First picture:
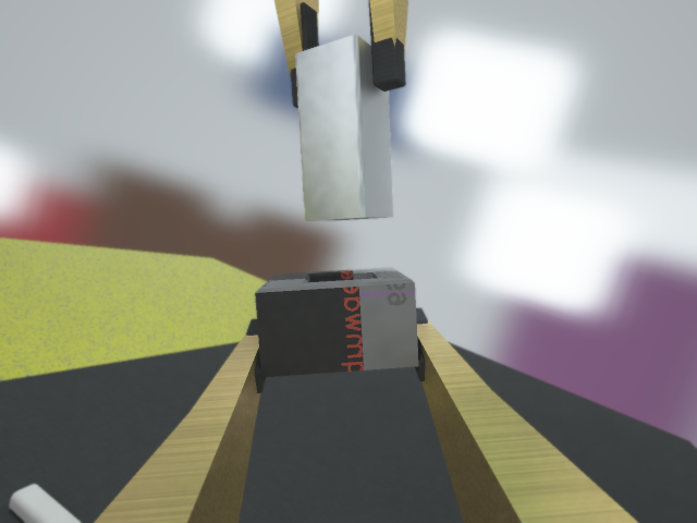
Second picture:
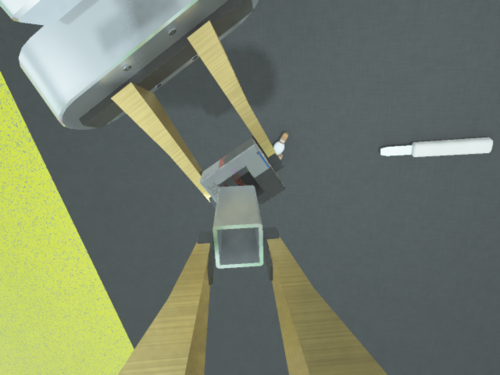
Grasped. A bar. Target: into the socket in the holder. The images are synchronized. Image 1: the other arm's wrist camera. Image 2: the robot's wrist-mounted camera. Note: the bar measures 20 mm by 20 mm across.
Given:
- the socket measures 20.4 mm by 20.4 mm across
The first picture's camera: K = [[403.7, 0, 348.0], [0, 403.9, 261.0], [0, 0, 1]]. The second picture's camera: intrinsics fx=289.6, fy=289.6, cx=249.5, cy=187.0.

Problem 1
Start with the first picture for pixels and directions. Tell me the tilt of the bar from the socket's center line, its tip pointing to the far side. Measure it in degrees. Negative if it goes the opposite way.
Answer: 0

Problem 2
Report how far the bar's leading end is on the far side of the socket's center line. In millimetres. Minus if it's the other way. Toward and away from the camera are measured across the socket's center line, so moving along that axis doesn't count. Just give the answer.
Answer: +0.3

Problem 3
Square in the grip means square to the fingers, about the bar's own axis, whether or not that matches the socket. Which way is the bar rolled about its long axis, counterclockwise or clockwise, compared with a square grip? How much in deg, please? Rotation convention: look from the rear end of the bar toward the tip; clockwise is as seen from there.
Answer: 0 degrees

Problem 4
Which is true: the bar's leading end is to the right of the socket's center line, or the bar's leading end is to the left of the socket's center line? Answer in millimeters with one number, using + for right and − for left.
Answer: +3.4

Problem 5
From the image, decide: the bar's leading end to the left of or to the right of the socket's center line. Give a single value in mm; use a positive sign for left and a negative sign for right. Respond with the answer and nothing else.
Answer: -3.4

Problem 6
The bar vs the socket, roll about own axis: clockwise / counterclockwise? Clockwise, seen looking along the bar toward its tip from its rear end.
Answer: Clockwise
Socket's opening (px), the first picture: (341, 275)
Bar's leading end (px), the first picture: (350, 219)
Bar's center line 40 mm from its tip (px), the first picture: (343, 79)
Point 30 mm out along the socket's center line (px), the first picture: (335, 173)
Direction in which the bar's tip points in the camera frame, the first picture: [0.05, 1.00, 0.08]
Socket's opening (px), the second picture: (241, 189)
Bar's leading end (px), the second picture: (237, 202)
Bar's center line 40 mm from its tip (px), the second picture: (238, 239)
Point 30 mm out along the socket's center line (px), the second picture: (243, 209)
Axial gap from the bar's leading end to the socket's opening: 16.6 mm
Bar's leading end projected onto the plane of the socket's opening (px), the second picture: (236, 192)
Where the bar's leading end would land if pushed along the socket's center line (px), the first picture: (353, 274)
